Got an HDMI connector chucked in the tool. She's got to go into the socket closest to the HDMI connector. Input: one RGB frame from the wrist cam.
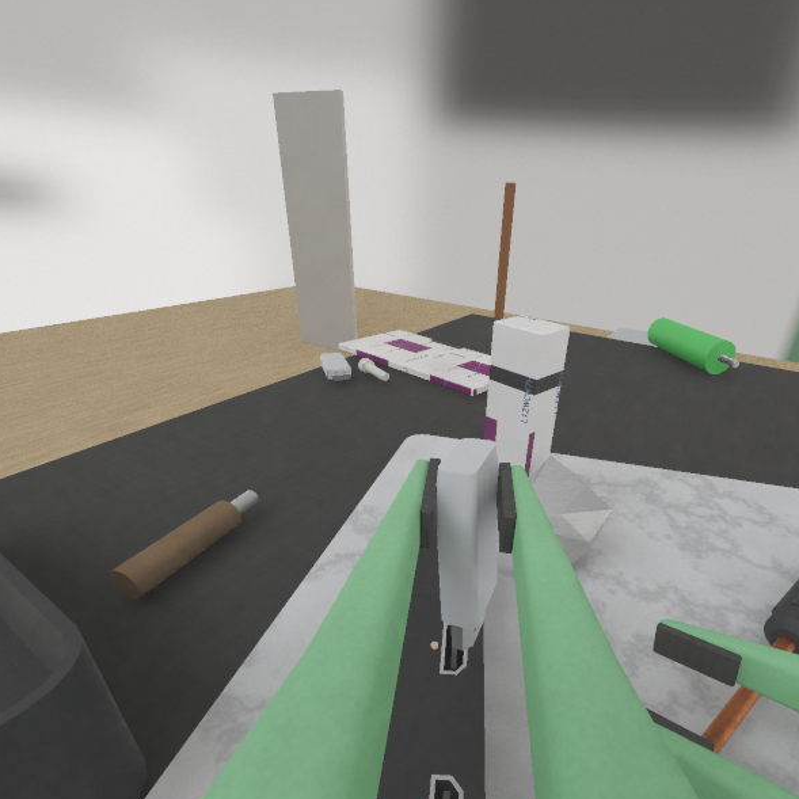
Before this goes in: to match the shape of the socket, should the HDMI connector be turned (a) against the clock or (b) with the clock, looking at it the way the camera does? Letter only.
a
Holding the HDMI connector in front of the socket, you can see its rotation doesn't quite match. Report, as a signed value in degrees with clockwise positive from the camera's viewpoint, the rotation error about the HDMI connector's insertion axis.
+18 degrees
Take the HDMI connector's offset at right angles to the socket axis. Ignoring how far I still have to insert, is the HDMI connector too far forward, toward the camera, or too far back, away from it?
It's too far forward.
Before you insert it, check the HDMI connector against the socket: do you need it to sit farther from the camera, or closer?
Farther
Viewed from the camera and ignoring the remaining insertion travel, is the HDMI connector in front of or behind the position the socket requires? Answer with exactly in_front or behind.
in_front
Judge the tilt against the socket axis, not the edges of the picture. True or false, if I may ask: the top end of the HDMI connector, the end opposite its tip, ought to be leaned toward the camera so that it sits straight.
True
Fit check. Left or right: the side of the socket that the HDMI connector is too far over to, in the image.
Right
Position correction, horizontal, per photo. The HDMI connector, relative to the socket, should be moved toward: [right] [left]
Left
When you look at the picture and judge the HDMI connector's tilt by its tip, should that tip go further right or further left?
The tip should go further left.
